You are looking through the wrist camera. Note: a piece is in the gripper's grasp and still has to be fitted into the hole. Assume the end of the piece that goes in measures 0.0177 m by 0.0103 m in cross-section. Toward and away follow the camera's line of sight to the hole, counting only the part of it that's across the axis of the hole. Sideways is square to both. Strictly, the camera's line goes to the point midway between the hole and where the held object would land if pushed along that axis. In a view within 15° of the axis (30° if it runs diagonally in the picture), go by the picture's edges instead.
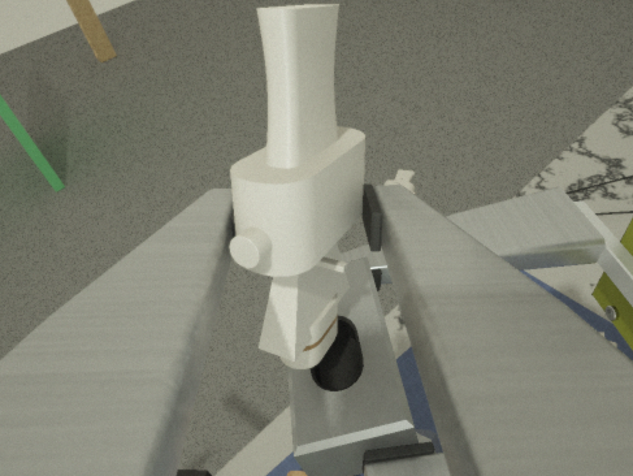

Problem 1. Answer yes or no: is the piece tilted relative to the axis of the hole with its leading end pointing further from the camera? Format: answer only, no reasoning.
No

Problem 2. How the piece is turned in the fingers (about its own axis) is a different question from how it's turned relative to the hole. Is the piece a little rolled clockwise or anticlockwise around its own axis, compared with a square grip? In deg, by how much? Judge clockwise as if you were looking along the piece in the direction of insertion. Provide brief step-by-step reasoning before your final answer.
Across its leading end, its midline runs from (290, 337) to (327, 350)
Square in the fingers, that would run from (288, 344) to (329, 343)
So it's rolled about 28° clockwise
Answer: 28 deg clockwise

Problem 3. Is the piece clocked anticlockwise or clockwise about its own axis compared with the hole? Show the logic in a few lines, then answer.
Across its leading end, its midline runs from (290, 337) to (327, 350)
Matched to the hole, that would run from (288, 345) to (329, 342)
So it's rolled about 32° clockwise
Answer: Clockwise
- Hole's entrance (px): (334, 350)
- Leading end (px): (308, 343)
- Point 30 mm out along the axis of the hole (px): (301, 272)
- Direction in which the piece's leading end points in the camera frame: [0.01, 0.92, 0.39]
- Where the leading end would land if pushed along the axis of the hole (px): (314, 355)
